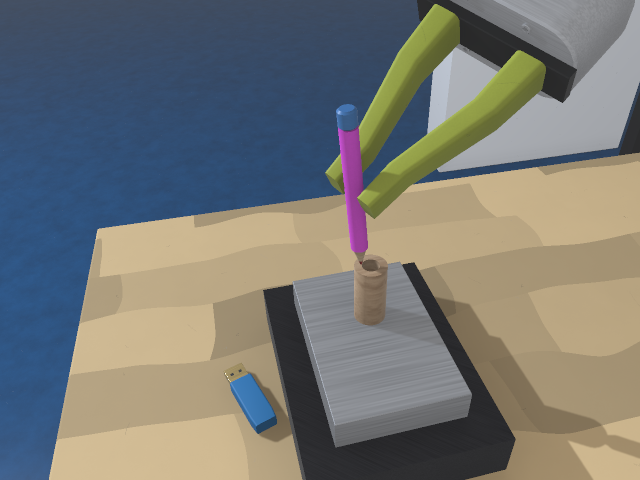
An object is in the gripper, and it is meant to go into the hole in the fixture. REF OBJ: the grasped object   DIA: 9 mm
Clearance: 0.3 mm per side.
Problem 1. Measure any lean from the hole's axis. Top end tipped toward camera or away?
toward
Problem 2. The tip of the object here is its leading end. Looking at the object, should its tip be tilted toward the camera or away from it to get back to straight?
toward
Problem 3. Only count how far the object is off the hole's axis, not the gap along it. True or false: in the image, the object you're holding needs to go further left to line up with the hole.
False
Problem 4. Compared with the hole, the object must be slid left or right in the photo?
Right
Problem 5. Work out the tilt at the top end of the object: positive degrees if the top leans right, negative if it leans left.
-4°
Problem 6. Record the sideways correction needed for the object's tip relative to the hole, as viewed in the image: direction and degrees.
Left, 4°
